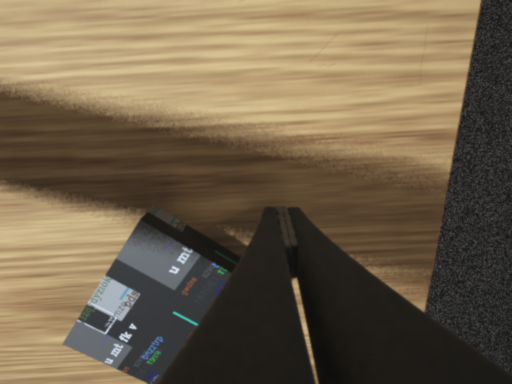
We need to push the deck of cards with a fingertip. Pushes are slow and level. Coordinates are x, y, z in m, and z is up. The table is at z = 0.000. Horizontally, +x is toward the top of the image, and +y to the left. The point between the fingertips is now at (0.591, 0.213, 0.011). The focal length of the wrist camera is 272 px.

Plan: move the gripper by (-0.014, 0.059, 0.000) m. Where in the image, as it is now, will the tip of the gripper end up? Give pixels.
(164, 243)

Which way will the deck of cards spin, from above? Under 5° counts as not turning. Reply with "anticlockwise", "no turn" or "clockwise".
anticlockwise
